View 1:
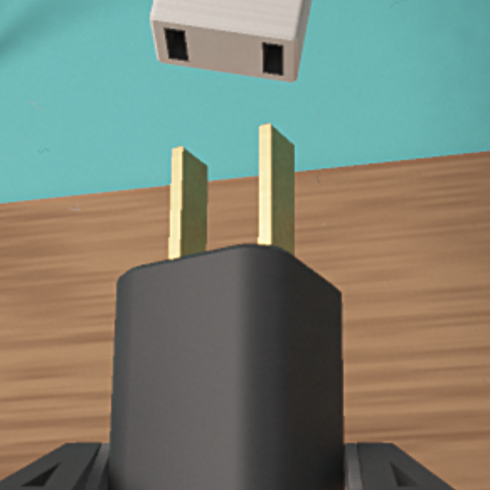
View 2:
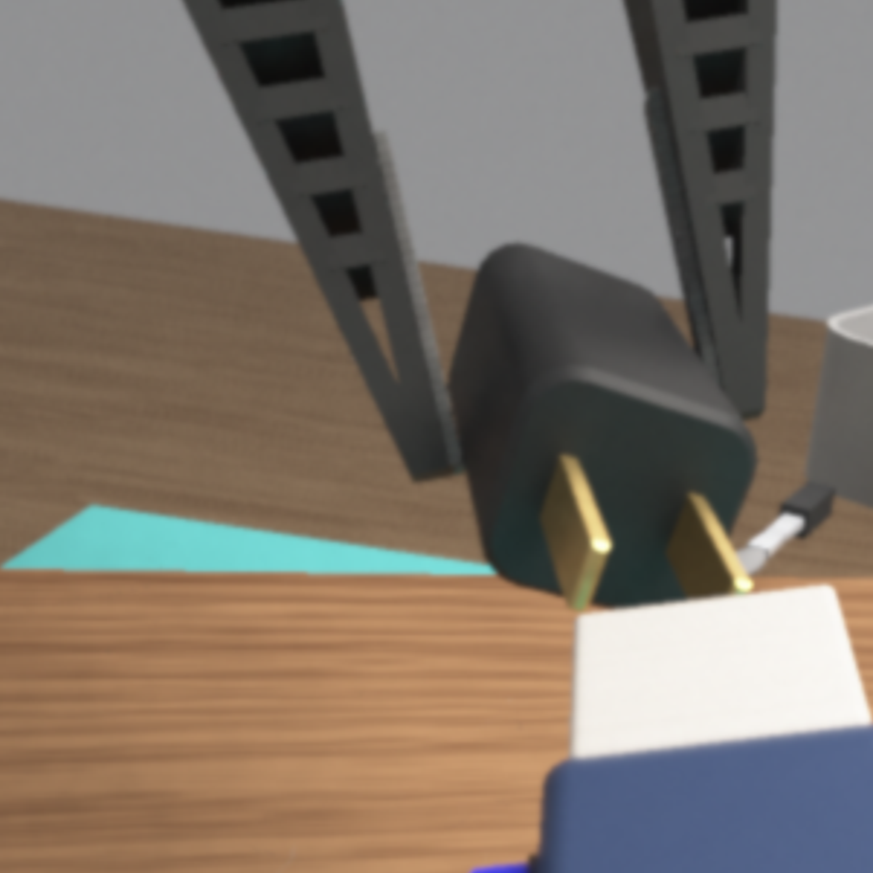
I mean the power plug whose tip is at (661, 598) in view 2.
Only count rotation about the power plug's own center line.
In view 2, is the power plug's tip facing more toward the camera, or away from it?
toward
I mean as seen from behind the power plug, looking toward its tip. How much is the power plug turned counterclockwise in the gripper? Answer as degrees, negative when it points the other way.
28
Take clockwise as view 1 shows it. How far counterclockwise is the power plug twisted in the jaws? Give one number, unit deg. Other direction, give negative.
28
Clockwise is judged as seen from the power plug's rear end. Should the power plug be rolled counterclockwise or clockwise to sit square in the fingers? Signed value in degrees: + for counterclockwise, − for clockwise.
-28
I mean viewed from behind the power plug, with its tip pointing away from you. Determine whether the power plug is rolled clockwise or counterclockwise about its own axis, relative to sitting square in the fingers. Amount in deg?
28 degrees counterclockwise
